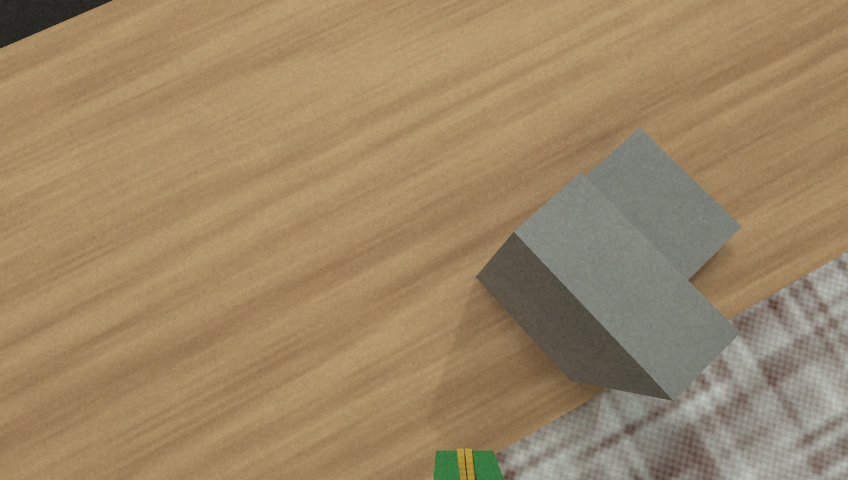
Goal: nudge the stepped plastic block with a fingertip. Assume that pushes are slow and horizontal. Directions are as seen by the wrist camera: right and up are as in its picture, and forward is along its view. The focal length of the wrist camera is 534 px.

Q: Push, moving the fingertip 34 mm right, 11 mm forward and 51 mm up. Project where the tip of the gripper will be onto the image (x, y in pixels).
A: [610, 214]

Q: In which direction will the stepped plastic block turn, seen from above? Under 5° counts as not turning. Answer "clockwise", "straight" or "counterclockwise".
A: clockwise
